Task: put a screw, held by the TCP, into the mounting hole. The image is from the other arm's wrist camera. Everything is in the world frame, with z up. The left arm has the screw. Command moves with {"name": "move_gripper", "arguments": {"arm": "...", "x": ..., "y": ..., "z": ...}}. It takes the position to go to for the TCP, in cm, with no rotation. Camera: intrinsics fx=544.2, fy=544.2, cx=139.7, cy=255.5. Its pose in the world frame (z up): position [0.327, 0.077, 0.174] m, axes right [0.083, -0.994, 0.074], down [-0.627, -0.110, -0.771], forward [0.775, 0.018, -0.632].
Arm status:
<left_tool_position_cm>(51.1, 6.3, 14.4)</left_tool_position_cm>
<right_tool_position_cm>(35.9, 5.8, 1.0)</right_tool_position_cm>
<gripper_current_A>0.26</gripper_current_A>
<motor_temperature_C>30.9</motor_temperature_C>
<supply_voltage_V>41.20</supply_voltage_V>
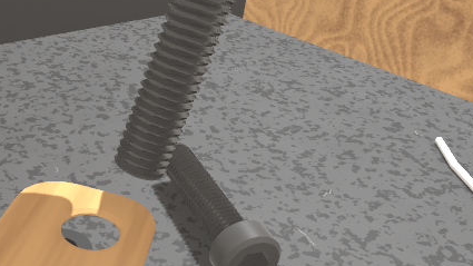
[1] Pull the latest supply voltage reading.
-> 41.20 V
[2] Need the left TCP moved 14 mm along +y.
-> {"name": "move_gripper", "arguments": {"arm": "left", "x": 51.1, "y": 7.7, "z": 14.4}}
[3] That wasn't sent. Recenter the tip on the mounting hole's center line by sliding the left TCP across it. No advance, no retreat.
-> {"name": "move_gripper", "arguments": {"arm": "left", "x": 48.2, "y": 7.5, "z": 14.5}}
